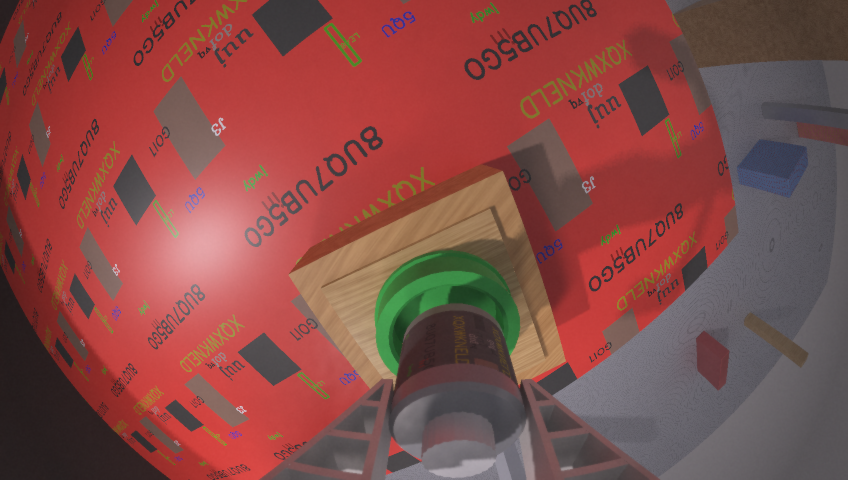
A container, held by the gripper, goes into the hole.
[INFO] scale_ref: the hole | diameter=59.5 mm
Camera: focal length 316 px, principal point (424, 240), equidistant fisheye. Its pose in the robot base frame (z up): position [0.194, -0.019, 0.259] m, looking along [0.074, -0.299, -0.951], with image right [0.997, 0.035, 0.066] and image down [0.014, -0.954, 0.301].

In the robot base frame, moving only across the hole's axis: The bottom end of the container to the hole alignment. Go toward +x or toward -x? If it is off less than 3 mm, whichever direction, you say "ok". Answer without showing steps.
ok
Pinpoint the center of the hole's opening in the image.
(449, 338)
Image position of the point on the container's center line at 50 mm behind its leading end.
(457, 423)
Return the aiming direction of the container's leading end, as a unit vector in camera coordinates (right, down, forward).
[0.05, -0.30, 0.95]
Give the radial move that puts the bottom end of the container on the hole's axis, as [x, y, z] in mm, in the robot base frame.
[-0.3, -2.8, 0.0]
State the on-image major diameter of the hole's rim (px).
113 px
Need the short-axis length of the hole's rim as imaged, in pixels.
90 px
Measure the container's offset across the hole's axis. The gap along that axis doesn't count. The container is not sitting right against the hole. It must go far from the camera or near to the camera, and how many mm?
Far from the camera, by 2.6 mm.
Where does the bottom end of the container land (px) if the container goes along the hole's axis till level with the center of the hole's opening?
(450, 333)
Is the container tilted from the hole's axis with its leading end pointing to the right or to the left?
Right
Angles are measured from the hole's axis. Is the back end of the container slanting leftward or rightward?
It slants leftward.
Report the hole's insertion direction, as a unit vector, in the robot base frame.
[0.00, 0.00, -1.00]
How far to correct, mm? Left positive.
1.1 mm
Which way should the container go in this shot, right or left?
It should go left.
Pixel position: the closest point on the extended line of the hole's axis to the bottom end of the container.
(452, 349)
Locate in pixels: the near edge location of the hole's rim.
(437, 289)
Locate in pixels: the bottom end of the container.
(453, 344)
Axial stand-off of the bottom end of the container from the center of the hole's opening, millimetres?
9.7 mm
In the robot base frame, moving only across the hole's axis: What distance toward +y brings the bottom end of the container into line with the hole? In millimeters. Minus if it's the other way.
-2.8
